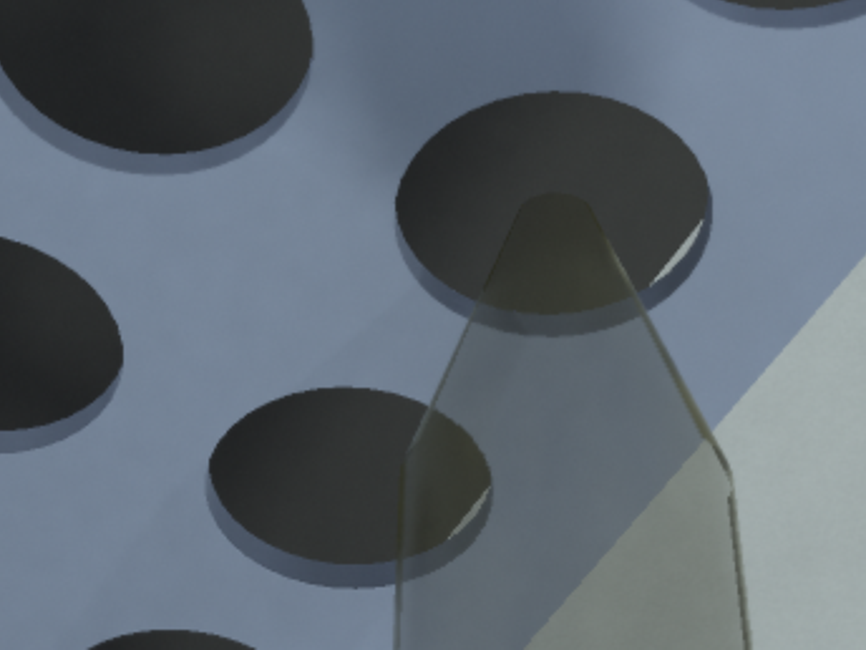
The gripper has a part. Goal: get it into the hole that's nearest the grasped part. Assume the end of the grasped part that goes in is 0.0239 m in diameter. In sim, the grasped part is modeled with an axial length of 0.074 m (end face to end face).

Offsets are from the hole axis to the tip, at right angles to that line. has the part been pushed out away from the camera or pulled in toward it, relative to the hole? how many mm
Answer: pulled in toward the camera, 1.6 mm
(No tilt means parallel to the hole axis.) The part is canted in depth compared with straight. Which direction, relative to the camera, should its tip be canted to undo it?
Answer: Away from the camera
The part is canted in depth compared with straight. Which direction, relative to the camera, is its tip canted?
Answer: Toward the camera
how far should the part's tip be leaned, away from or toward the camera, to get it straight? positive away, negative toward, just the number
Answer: +16°
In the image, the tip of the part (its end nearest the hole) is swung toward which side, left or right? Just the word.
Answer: right
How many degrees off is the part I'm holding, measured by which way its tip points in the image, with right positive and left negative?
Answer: 3°
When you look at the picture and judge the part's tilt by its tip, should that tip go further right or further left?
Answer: The tip should go further left.
